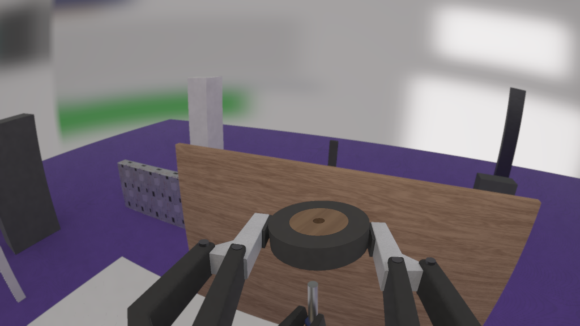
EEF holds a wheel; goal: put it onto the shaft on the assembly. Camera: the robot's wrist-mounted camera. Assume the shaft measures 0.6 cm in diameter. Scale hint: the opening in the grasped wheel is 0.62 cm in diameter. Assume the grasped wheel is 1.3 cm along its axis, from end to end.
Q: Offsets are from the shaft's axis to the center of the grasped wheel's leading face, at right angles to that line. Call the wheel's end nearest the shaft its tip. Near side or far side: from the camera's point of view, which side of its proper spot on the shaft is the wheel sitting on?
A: Far side
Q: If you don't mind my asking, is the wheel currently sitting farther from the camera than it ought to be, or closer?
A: farther
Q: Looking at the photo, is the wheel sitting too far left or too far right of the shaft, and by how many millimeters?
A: Too far right, 3.6 mm
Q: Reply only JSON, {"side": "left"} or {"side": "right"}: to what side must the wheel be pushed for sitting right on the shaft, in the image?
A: {"side": "left"}
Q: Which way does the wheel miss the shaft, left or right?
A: right
